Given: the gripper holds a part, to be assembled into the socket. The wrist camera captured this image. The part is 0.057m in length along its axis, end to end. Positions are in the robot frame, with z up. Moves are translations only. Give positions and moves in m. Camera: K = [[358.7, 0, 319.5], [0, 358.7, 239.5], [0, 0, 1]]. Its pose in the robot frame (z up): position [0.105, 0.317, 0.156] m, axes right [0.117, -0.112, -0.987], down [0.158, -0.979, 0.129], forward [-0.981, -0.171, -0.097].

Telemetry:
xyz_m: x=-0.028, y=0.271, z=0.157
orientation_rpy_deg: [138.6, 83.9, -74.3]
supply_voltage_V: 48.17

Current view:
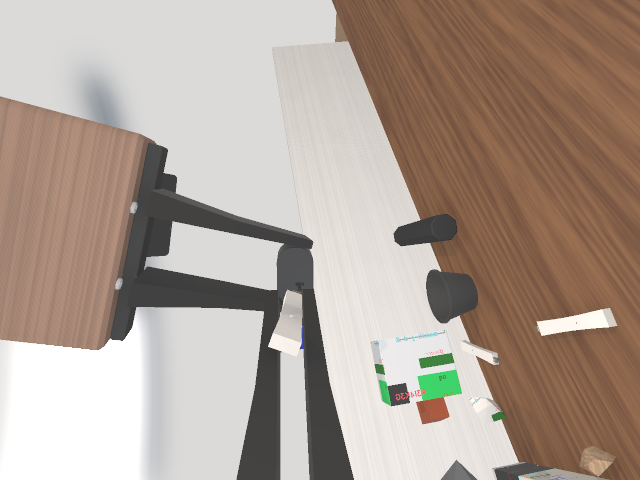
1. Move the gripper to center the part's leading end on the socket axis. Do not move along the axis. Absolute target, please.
x=-0.028, y=0.269, z=0.155
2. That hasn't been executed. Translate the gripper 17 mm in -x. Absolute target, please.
x=-0.045, y=0.271, z=0.157
